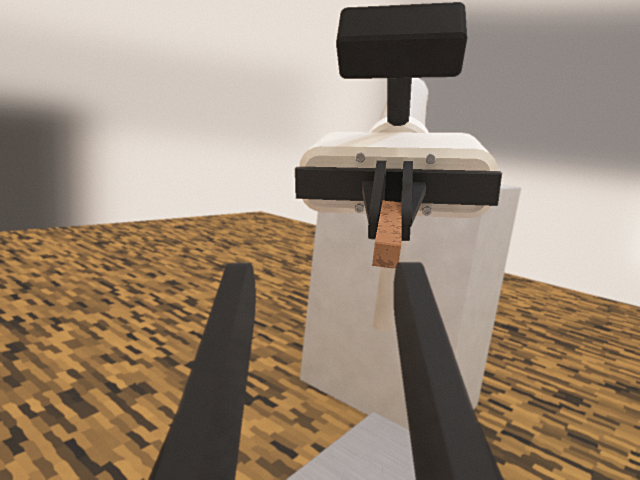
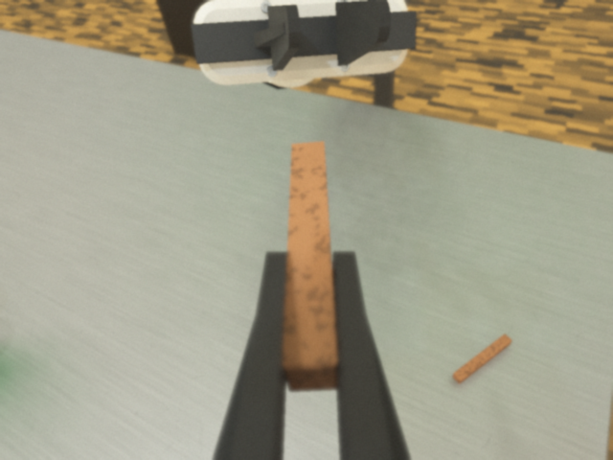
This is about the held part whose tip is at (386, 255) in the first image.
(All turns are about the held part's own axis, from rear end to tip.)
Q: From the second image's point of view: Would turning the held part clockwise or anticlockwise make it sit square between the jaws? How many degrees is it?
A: 5 degrees clockwise
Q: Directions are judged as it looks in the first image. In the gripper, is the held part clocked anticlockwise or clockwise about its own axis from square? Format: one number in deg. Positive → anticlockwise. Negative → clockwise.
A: -5
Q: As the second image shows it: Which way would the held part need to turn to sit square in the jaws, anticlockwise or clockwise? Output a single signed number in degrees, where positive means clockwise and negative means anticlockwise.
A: 5
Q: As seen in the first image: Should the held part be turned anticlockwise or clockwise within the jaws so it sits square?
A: Anticlockwise
